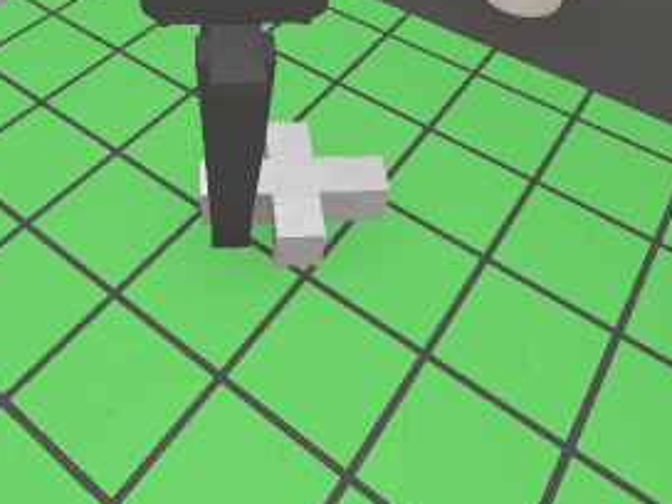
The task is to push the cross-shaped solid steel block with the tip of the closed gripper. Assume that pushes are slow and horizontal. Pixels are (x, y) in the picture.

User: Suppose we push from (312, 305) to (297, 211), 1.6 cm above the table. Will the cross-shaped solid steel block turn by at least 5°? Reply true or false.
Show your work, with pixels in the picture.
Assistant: In the picture, it goes mostly up.
The center of mass is at (291, 190). Projected to the push's height, it's at (292, 182).
The push's line passes through the center of mass.
Pushing up, through the center of mass, slides it with almost no turn.
Answer: false
